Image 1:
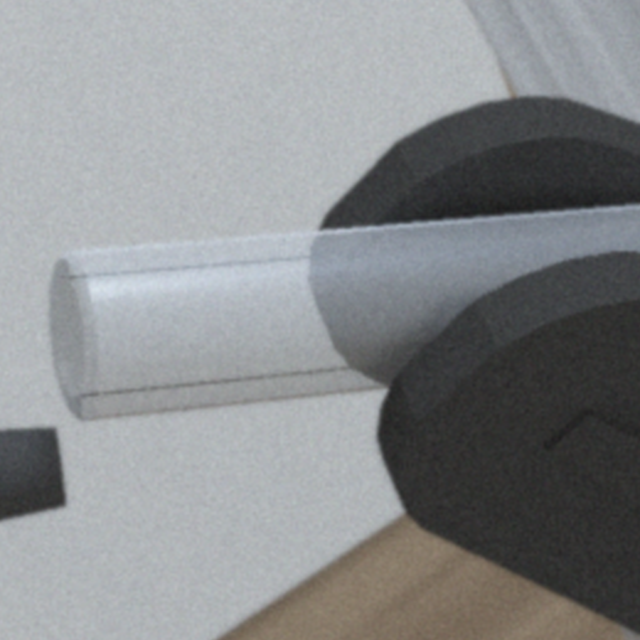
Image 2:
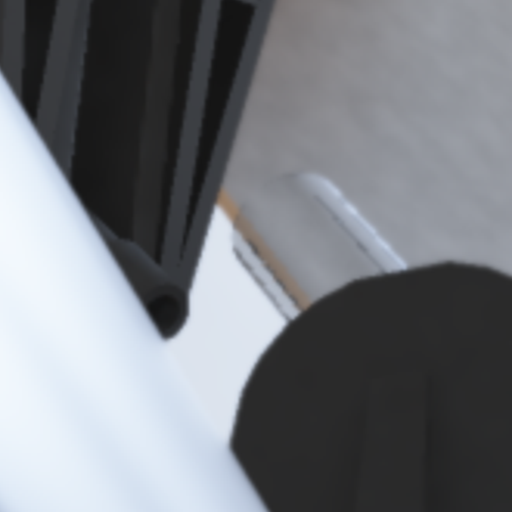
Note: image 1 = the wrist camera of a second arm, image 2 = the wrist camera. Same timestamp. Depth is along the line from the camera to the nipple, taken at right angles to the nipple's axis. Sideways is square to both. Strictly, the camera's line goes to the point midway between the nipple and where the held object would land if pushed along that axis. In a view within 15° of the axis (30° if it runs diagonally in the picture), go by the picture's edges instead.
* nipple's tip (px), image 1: [61, 466]
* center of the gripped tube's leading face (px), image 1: [68, 337]
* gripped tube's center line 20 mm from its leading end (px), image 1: [456, 300]
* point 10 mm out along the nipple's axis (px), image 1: [254, 440]
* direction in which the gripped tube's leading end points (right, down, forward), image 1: [-0.95, 0.11, -0.30]
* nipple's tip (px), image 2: [161, 314]
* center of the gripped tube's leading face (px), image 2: [285, 222]
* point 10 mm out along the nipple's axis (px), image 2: [240, 376]
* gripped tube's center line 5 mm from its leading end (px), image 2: [318, 262]
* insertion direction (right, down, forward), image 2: [-0.60, -0.34, 0.72]
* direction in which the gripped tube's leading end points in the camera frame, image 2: [-0.50, -0.52, 0.69]
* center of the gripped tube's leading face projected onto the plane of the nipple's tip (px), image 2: [277, 218]
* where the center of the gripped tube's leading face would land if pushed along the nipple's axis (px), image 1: [49, 339]
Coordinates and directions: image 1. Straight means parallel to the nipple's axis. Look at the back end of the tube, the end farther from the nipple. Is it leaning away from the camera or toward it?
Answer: Away
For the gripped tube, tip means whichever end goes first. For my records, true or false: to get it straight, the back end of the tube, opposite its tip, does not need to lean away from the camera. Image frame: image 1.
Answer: True
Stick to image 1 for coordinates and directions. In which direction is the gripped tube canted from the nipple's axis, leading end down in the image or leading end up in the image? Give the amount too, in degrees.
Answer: up, 2°
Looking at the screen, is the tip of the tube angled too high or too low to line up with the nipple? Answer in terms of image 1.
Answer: Too high
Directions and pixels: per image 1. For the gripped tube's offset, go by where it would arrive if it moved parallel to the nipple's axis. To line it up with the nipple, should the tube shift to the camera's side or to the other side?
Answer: the other side
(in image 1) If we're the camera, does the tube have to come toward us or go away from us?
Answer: away from us
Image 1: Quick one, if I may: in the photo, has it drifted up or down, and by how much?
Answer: Up, 6.2 mm
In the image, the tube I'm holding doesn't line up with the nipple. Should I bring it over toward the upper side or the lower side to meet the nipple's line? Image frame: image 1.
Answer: lower
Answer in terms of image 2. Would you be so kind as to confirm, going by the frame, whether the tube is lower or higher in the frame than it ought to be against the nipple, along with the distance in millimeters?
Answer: Higher, 9.5 mm
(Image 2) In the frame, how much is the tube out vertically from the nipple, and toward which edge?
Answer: 9.5 mm, toward the top edge
